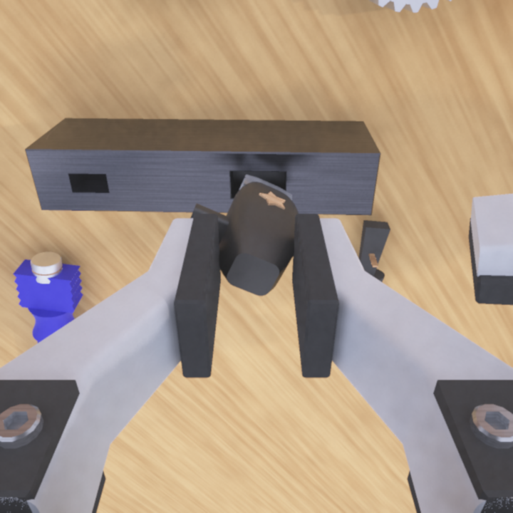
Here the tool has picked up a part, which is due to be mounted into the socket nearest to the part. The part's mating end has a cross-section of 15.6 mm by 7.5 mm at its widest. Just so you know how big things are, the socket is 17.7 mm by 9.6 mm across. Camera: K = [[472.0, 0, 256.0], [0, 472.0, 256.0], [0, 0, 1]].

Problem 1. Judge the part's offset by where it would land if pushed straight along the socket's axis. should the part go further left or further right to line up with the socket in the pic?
further left
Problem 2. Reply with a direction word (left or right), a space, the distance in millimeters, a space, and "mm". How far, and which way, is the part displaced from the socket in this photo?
right 2 mm
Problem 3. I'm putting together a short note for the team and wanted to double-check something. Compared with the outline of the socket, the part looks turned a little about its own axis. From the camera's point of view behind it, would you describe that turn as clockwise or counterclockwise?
Clockwise
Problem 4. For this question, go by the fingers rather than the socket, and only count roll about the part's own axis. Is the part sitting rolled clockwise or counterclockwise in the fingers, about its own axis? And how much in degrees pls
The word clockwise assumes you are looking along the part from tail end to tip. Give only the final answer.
24° clockwise
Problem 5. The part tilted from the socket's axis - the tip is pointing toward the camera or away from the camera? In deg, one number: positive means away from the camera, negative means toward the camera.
1
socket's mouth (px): [258, 185]
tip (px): [265, 187]
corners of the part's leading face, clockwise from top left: [256, 177], [278, 187], [273, 196], [252, 187]
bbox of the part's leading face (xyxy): [252, 177, 278, 196]
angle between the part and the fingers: 5°
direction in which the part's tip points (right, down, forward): [0.07, -0.52, 0.85]
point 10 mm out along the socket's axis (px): [257, 199]
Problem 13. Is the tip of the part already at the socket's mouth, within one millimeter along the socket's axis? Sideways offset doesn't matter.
yes
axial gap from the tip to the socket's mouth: 0 mm
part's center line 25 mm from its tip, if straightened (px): [263, 224]
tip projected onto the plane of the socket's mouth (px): [265, 186]
